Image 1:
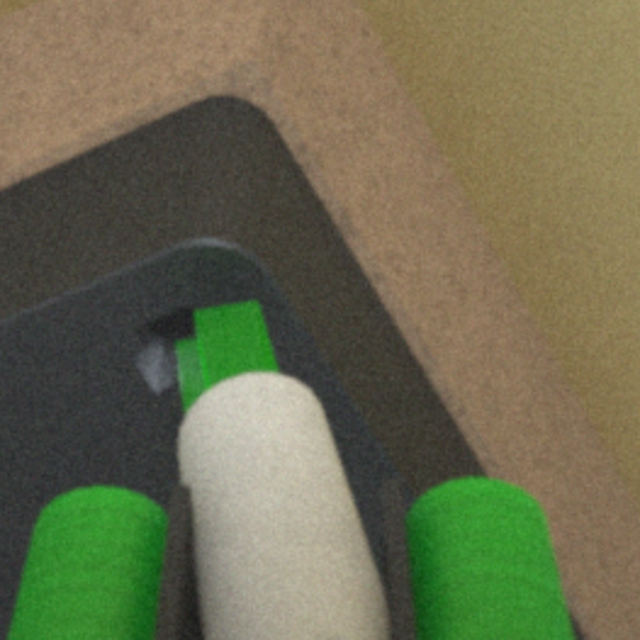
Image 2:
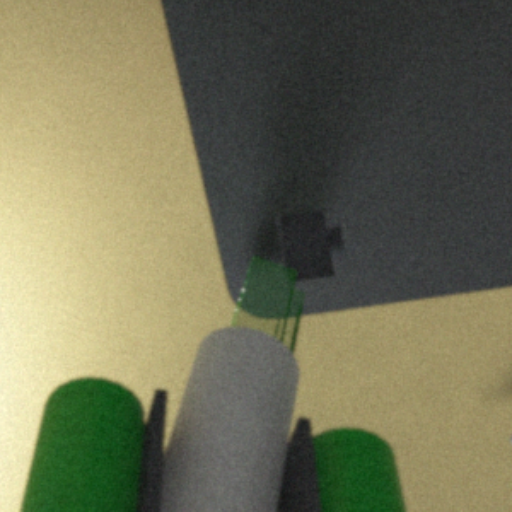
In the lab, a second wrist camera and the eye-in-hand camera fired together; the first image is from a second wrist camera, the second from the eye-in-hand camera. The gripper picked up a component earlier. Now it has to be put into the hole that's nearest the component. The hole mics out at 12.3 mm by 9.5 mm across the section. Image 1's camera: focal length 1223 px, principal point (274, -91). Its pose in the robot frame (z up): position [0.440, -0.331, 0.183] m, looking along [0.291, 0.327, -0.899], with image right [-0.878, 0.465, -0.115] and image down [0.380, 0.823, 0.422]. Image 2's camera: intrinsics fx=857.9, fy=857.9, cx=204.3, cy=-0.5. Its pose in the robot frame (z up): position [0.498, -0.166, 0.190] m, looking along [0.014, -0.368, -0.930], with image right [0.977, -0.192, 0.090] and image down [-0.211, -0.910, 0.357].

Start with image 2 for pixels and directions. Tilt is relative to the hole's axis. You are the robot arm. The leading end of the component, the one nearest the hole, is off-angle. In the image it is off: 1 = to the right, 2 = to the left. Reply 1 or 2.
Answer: 1
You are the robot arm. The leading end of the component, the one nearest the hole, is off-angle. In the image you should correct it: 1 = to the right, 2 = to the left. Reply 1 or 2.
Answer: 2
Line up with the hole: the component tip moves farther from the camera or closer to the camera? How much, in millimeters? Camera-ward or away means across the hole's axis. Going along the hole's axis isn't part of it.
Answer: closer, 2.9 mm
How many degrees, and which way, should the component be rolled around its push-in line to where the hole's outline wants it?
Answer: 24.8° counterclockwise.
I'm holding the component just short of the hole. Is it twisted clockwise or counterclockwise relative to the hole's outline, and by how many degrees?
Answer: Clockwise, 24.8 degrees.
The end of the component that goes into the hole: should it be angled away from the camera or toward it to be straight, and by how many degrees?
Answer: Away from the camera, 2.0°
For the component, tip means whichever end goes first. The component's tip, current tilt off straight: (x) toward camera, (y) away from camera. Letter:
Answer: x
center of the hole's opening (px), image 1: (189, 356)
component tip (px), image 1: (229, 352)
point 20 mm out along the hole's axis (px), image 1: (171, 506)
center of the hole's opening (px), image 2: (305, 247)
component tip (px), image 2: (265, 289)
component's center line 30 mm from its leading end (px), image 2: (219, 474)
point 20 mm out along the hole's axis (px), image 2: (319, 346)
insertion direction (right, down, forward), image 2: [0.02, -0.38, 0.93]
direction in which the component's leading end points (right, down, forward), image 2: [0.24, -0.42, 0.87]
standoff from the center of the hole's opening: 5.2 mm
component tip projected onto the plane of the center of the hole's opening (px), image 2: (264, 266)
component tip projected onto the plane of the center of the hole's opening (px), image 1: (232, 318)
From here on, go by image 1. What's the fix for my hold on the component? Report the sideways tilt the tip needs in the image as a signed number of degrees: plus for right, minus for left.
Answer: 10.6°
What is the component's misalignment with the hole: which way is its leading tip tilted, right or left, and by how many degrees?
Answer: Left, 10.6 degrees
